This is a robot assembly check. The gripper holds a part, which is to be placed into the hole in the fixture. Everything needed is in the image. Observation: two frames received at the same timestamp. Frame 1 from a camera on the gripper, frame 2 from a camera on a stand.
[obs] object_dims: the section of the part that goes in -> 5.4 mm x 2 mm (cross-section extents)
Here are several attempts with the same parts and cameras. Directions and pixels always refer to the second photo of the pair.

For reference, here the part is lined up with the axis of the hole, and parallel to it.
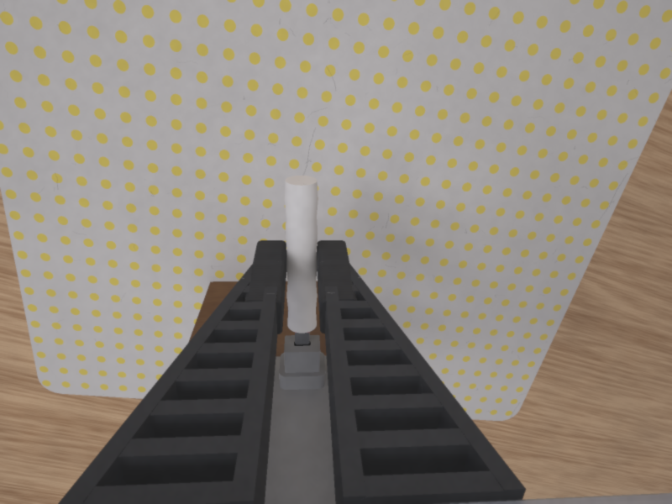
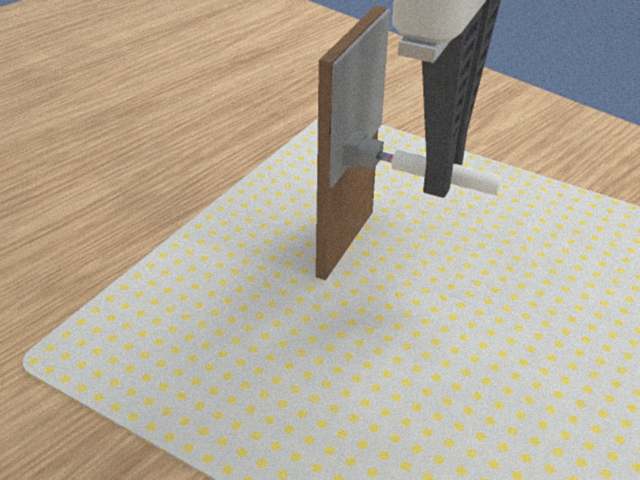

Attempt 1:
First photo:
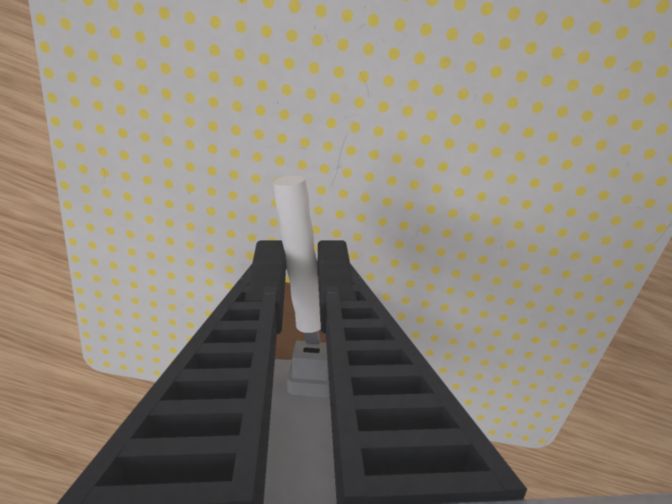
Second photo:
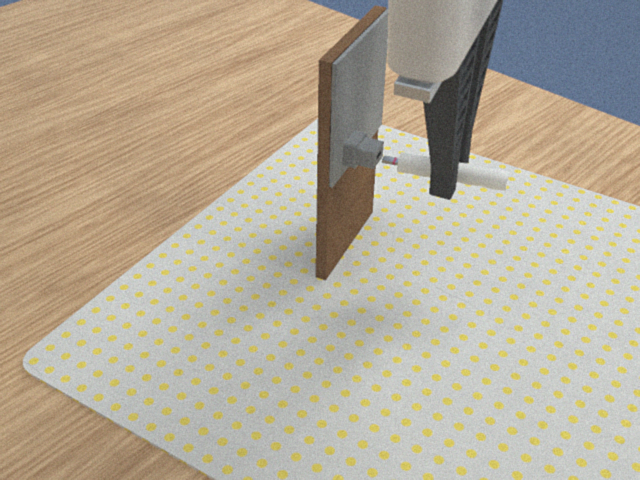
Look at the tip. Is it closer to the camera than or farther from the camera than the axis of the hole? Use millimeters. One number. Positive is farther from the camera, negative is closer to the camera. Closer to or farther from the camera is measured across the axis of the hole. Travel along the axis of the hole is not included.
0
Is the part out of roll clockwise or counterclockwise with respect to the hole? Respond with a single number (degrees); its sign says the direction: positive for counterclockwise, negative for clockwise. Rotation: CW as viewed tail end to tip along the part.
-5.9
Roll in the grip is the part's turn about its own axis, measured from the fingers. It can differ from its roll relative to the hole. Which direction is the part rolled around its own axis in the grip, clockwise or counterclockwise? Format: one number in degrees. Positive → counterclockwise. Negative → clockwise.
-14.3
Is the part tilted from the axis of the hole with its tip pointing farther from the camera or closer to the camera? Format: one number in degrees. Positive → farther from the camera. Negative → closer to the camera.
-5.8
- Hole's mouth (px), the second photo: (378, 155)

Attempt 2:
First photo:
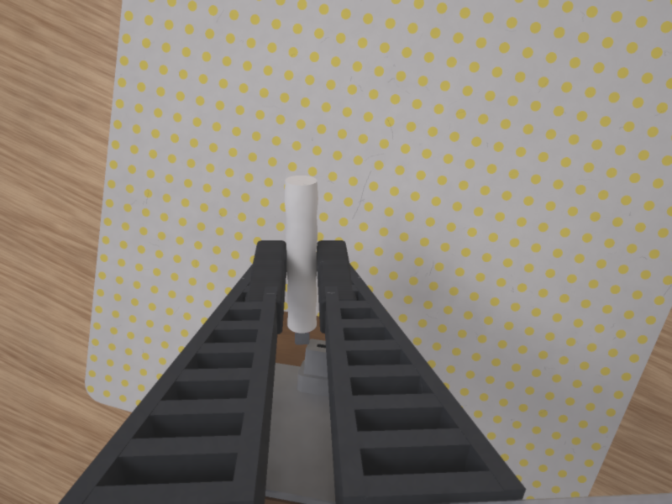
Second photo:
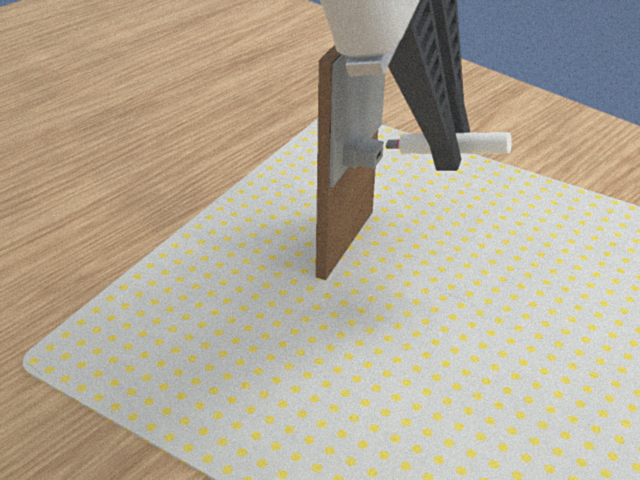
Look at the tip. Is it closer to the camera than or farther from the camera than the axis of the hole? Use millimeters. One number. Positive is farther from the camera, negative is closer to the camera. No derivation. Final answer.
6
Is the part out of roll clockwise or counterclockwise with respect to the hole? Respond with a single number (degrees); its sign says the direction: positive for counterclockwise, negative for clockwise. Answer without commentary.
12.0
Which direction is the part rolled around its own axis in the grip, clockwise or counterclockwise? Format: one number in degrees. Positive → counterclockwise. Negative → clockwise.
0.0
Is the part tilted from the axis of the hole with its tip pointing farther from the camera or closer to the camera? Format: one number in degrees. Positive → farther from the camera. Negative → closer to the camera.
6.5
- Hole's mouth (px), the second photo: (378, 155)

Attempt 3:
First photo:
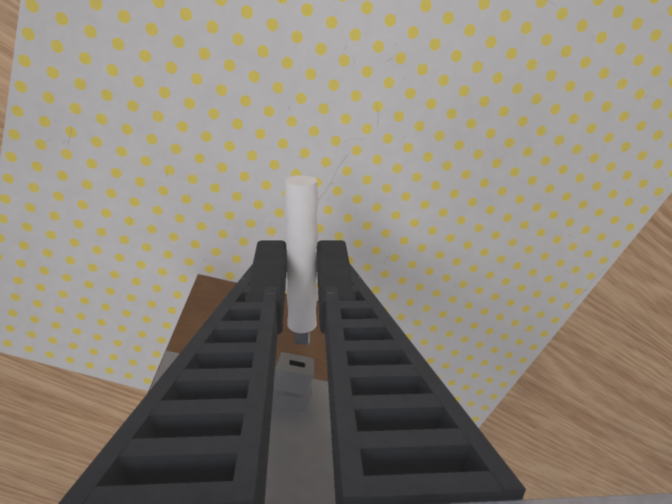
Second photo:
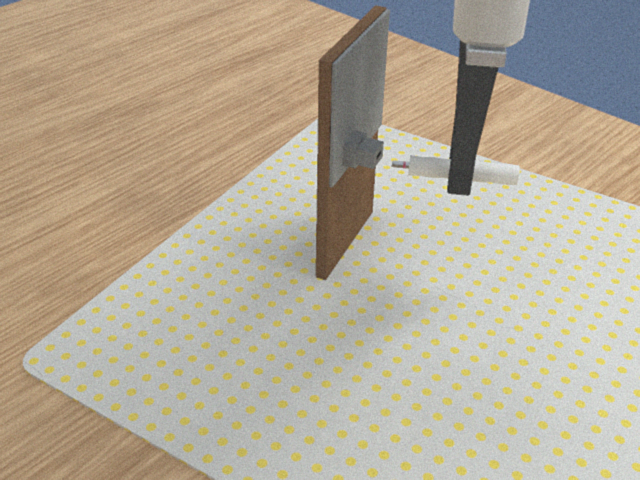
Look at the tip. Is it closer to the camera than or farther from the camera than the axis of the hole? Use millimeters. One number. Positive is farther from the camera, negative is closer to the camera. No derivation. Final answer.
2
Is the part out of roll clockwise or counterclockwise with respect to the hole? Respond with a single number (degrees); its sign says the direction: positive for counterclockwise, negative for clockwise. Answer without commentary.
-13.1
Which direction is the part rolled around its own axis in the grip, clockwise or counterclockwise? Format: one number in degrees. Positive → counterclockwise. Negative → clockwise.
-13.1
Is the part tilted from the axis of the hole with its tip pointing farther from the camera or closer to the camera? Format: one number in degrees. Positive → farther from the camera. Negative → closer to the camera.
-13.0
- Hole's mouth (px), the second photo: (378, 155)

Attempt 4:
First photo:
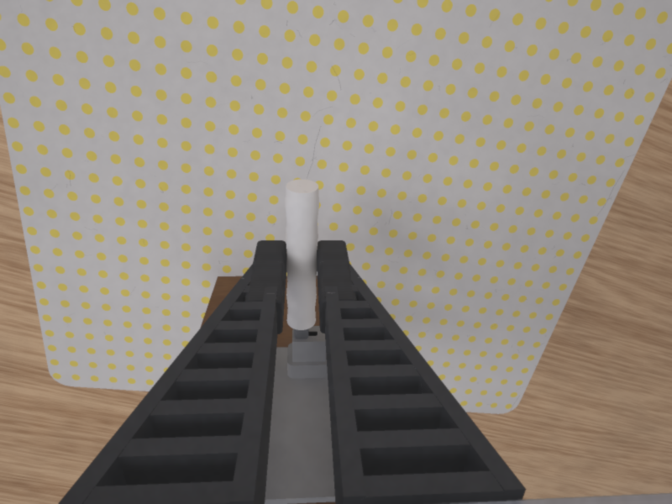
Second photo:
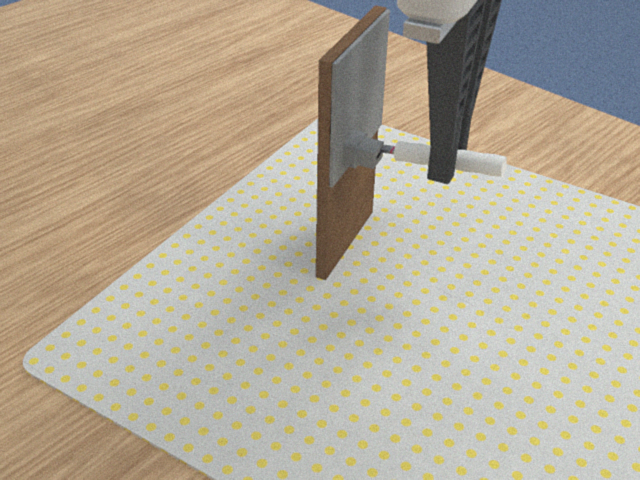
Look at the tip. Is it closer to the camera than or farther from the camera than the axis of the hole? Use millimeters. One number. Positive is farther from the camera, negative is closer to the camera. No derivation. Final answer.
1
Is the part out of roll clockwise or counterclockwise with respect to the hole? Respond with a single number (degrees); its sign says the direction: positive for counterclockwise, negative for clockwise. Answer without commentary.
0.0
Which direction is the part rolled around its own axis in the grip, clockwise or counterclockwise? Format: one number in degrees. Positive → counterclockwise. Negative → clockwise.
0.0
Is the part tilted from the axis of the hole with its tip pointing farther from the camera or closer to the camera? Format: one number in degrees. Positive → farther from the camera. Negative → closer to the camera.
4.2
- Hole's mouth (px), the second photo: (378, 155)
